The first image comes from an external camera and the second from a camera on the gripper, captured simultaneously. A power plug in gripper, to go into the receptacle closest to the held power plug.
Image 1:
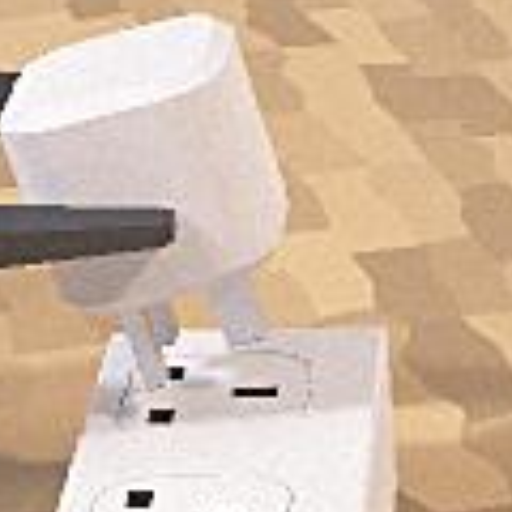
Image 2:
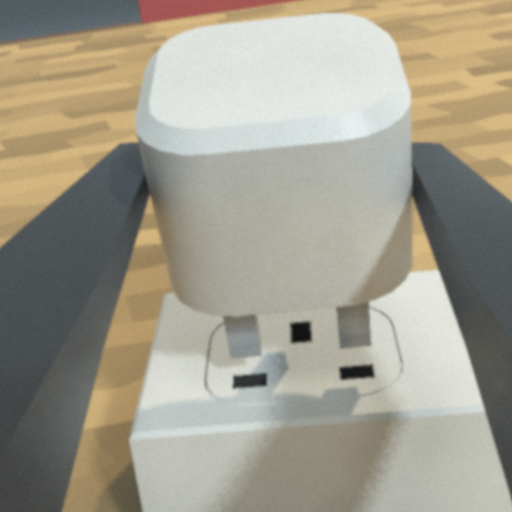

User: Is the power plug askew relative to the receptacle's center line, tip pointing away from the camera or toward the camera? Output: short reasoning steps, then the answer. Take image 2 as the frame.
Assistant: If it were straight, the power plug would be seen about 59° from end-on
It's seen about 46° from end-on
Its top leans 59 - 46 = 13° toward the camera, so its tip points away from the camera
=> away
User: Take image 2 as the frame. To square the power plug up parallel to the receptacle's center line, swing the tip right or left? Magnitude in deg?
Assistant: left, 1°
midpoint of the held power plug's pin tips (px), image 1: (211, 349)
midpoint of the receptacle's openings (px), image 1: (216, 393)
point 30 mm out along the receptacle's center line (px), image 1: (203, 247)
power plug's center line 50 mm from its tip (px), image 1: (127, 108)
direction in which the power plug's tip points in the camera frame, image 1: [0.24, 0.86, 0.45]
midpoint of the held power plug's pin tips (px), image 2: (298, 313)
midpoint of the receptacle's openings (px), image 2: (301, 350)
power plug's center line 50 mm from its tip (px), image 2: (274, 110)
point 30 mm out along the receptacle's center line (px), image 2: (289, 224)
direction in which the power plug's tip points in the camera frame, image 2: [0.10, 0.82, 0.56]
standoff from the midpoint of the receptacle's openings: 9.2 mm
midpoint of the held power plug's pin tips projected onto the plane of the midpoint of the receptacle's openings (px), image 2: (301, 351)
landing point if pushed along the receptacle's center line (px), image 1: (215, 393)
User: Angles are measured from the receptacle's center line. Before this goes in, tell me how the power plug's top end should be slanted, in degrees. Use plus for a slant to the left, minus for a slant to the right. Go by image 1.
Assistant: -13°
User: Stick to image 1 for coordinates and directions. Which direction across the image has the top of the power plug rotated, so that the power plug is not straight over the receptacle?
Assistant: Left
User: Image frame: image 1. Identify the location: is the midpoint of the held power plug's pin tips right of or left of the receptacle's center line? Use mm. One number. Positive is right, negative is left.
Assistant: -0.2
